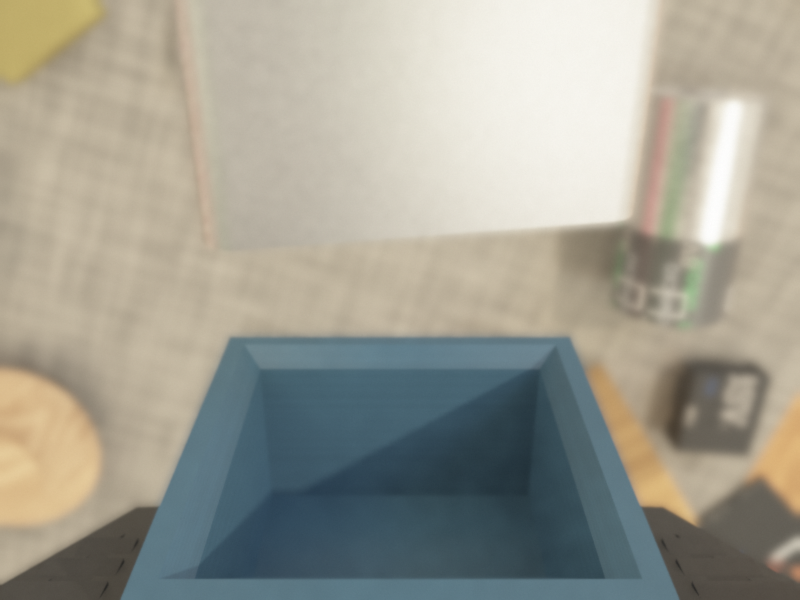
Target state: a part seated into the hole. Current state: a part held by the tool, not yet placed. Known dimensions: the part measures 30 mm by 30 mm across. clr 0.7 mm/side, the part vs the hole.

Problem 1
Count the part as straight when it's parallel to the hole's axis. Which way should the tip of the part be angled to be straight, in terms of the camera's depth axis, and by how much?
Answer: Toward the camera, 2.2°
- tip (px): (392, 165)
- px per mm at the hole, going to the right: 10.7
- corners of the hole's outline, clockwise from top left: (258, 353), (541, 353), (608, 559), (191, 559)

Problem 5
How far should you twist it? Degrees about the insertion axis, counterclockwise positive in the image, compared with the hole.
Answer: -10.7
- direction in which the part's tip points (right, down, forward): [0.00, 0.88, 0.47]
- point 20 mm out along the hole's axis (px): (399, 236)

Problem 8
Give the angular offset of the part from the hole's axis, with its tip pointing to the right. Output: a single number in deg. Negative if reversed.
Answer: +0.1
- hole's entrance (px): (399, 436)
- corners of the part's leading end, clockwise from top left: (211, 126), (511, 111), (645, 219), (200, 254)
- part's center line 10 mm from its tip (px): (391, 39)
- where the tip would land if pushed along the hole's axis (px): (393, 421)

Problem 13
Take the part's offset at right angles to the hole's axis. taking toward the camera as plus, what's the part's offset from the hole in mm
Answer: -2 mm

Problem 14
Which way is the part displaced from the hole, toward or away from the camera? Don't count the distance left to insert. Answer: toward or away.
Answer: away
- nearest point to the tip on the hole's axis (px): (399, 174)
